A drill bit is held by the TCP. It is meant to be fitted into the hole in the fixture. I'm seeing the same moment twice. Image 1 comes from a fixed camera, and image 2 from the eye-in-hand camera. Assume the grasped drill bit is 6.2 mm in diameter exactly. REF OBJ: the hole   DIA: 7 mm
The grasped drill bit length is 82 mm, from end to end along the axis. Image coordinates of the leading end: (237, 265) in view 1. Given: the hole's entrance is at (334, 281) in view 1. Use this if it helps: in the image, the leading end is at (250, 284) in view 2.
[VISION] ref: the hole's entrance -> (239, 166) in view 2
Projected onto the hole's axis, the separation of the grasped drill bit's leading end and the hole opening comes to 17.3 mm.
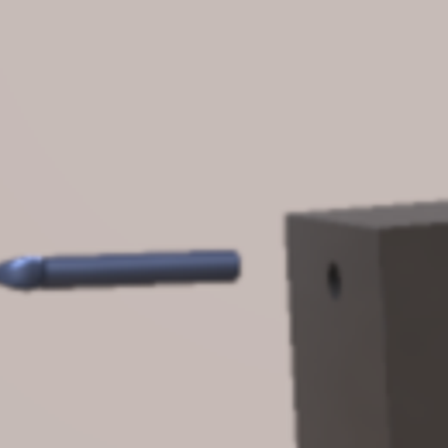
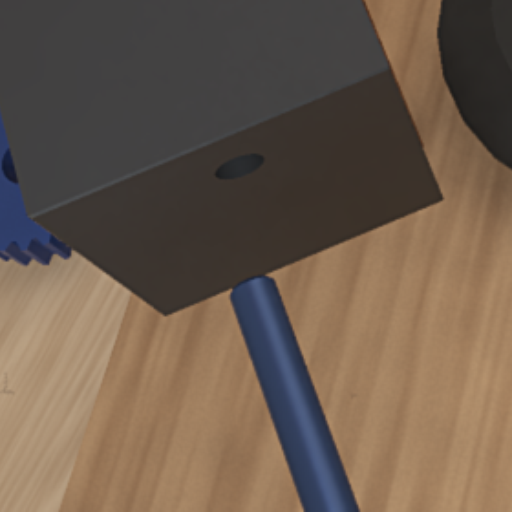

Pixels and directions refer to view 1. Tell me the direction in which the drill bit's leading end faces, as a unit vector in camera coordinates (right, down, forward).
[0.92, 0.01, 0.39]
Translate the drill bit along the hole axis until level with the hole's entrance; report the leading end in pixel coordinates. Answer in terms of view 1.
(327, 257)
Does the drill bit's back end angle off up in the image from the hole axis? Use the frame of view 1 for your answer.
Yes
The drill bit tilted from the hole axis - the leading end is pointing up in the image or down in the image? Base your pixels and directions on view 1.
Down
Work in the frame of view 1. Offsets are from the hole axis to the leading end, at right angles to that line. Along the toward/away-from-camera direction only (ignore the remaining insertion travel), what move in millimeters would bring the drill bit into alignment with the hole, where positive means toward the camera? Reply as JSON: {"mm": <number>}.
{"mm": 3}
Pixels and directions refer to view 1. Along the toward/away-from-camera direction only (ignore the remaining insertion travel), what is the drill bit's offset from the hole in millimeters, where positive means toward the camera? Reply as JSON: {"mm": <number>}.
{"mm": -3}
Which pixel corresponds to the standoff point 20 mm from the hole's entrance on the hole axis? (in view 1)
(229, 290)
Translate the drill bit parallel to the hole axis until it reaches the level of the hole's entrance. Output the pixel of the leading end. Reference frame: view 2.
(211, 166)
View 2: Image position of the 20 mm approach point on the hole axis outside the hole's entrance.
(286, 302)
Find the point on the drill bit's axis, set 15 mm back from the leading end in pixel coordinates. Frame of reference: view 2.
(290, 394)
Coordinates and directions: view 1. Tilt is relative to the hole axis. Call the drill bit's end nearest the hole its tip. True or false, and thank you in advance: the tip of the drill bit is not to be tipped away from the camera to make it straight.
True
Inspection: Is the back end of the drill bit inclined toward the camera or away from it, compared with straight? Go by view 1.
The back end is inclined 1.9° toward the camera.
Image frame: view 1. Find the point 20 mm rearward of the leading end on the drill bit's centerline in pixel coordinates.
(130, 270)
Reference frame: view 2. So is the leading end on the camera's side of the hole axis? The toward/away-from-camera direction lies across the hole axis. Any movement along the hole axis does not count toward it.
Yes
